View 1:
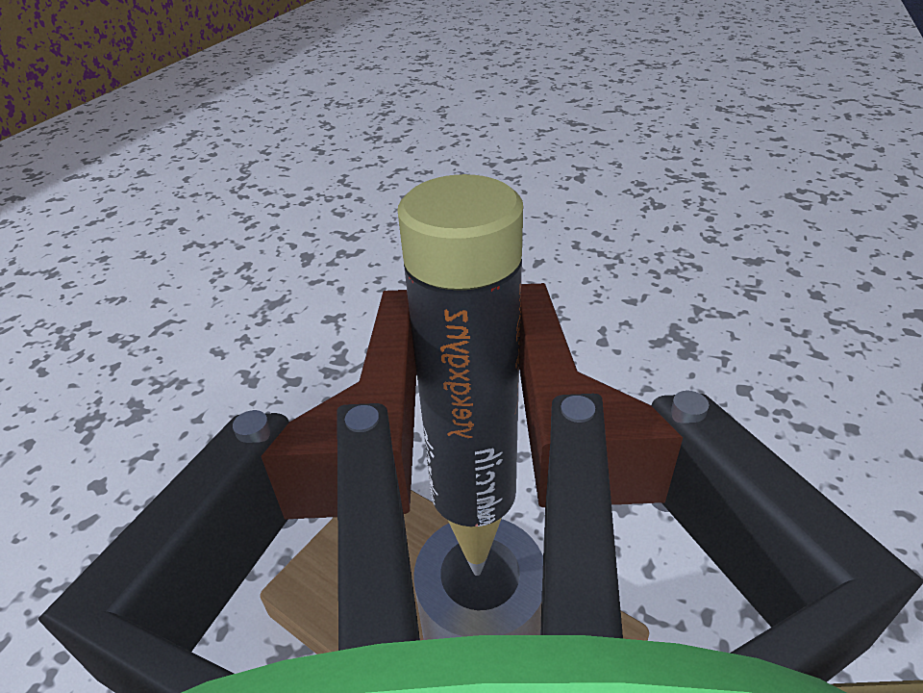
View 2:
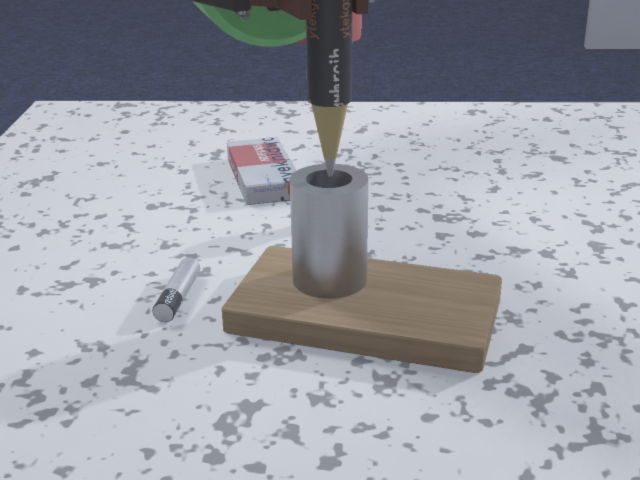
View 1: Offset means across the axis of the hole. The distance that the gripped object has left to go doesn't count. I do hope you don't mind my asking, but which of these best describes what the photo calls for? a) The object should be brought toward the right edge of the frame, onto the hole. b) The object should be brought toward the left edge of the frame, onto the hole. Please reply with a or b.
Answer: a

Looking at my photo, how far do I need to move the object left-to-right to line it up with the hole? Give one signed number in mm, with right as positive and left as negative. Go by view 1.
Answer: +1 mm

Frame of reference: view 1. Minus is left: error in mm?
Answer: -1 mm
